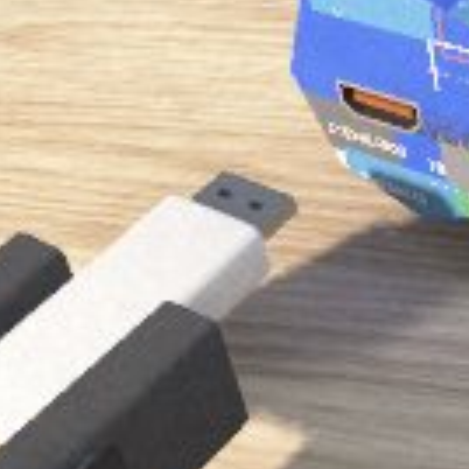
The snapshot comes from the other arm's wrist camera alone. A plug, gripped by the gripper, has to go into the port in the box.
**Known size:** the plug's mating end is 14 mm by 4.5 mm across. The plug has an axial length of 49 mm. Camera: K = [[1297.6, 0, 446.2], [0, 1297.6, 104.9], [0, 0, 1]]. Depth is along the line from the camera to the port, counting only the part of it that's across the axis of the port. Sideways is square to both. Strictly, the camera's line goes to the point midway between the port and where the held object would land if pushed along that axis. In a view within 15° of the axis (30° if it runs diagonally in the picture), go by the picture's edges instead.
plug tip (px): (263, 194)
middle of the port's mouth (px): (379, 108)
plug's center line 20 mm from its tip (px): (166, 281)
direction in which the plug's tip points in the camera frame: [0.57, -0.55, 0.61]
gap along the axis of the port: 21.2 mm
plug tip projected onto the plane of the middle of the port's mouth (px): (352, 115)
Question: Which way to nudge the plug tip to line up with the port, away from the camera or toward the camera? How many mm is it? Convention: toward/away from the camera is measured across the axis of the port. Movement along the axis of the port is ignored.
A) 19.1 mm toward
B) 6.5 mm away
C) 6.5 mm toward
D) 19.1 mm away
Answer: C
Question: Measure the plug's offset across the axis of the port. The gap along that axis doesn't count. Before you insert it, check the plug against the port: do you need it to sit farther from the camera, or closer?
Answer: Closer
